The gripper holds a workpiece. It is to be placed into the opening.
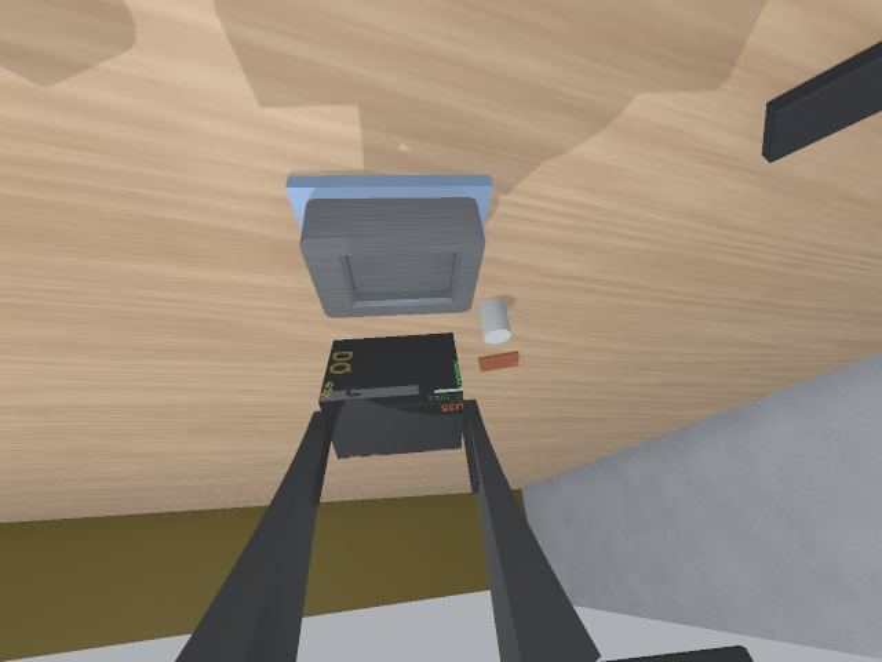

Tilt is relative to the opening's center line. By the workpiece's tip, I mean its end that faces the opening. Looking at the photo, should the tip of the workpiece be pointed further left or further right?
It should be pointed further left.
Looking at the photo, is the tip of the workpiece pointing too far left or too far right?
It's pointing too far right.
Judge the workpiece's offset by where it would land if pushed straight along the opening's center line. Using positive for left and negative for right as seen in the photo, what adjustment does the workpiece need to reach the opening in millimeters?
-3.4 mm
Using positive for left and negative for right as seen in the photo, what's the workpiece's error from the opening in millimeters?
+3.4 mm
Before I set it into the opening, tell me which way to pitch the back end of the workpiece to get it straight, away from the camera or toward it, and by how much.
Away from the camera by 21°
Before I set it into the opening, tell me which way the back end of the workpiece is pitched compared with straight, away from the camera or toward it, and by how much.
Toward the camera by 21°
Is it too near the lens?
No
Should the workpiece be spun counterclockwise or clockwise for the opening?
Clockwise
